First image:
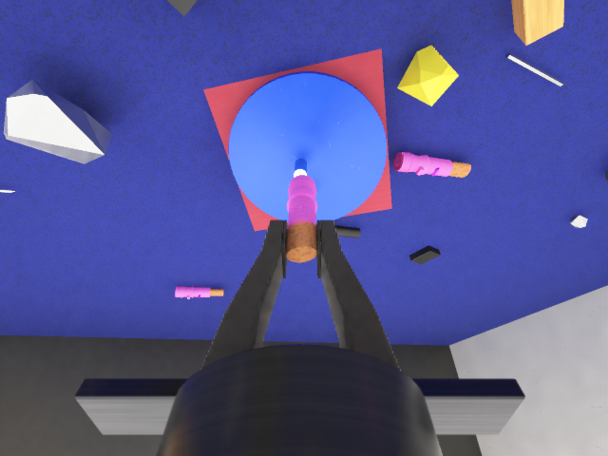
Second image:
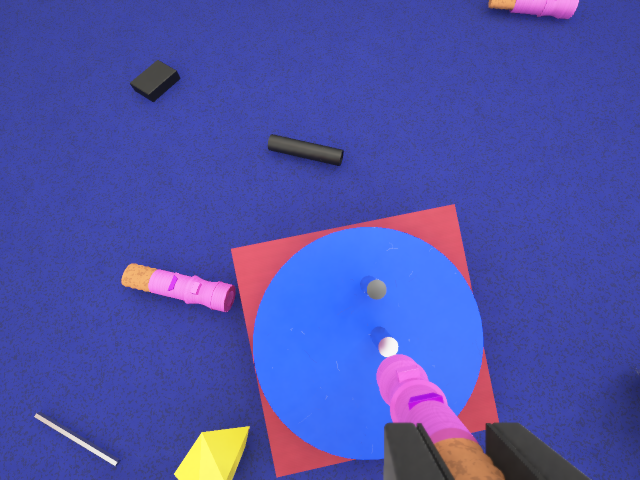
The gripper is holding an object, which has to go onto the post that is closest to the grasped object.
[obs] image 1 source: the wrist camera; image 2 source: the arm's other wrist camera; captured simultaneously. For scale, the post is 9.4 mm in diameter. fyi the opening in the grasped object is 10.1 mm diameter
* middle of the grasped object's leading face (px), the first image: (302, 186)
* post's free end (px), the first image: (300, 175)
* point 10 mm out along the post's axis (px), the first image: (299, 181)
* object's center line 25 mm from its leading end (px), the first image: (302, 205)
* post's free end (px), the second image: (388, 347)
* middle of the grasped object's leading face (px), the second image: (398, 376)
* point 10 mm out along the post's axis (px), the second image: (393, 354)
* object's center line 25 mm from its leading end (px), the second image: (418, 407)
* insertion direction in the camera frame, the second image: [-0.04, 0.01, 1.00]
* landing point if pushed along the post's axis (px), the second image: (383, 355)
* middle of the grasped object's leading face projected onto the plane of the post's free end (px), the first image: (303, 170)
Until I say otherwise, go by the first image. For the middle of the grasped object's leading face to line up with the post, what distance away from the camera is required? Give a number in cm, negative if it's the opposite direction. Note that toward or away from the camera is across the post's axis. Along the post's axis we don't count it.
0.38
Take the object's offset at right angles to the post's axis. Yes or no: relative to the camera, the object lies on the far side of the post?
No
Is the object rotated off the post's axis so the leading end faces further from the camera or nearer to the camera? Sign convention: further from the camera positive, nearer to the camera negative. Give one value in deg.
0
